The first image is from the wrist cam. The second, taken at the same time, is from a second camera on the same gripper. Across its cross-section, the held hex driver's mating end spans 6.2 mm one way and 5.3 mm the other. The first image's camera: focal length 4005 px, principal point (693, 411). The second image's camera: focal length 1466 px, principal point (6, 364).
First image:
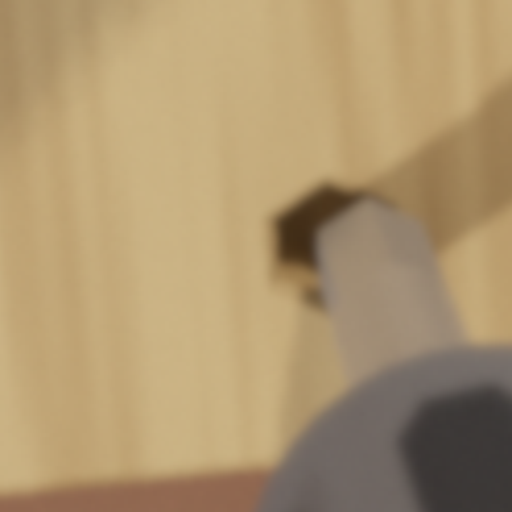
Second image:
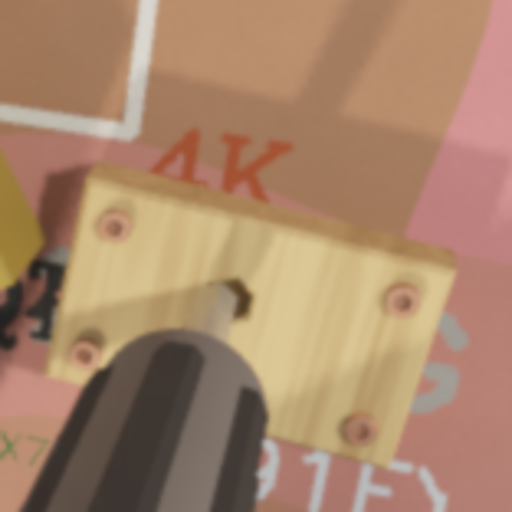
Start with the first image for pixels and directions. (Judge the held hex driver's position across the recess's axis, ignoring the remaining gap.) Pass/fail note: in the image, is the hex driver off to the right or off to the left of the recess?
Off to the right
